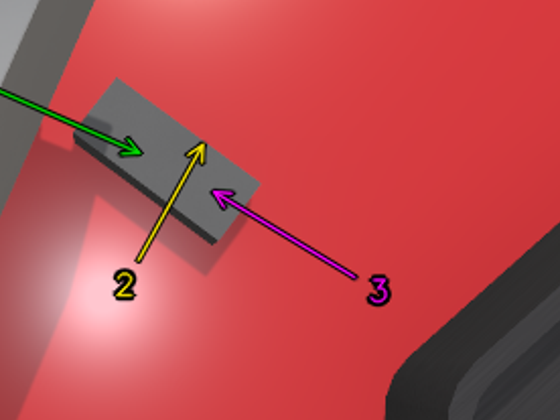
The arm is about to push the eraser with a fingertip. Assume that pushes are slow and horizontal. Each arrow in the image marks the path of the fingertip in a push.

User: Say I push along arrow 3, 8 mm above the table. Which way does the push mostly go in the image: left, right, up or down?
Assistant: left

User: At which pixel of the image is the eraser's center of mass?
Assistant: (164, 162)

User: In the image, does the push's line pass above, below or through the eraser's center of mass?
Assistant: Through it

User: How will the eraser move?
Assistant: It slides along with almost no turn.
